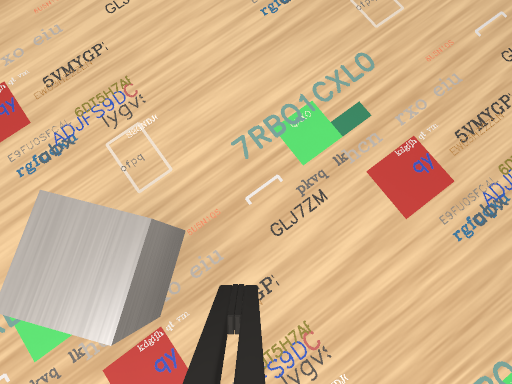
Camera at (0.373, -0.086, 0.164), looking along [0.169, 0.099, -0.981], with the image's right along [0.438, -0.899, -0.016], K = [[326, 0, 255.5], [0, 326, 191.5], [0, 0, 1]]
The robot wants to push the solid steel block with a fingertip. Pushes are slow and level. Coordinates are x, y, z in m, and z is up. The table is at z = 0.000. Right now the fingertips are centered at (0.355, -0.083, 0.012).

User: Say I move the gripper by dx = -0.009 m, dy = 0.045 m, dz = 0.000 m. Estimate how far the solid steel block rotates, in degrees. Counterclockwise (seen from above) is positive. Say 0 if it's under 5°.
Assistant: 0

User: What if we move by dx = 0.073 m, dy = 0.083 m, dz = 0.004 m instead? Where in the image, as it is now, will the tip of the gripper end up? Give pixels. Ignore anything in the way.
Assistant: (154, 78)

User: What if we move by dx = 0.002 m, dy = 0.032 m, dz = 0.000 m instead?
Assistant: (179, 255)

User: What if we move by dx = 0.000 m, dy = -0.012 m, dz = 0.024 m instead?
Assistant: (262, 312)

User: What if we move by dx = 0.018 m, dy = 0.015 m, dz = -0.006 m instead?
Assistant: (227, 241)

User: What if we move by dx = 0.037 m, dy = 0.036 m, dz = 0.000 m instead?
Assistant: (206, 185)
